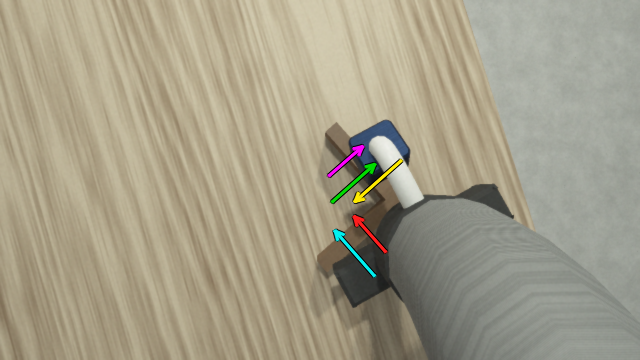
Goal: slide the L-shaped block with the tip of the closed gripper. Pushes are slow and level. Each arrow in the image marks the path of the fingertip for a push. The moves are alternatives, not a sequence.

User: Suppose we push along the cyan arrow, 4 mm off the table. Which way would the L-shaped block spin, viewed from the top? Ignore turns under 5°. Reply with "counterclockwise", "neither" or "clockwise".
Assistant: clockwise

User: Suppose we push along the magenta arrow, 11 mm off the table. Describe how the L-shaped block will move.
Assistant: It slides, and turns clockwise by about 20° (seen from above).

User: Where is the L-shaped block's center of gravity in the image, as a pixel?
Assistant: (359, 198)
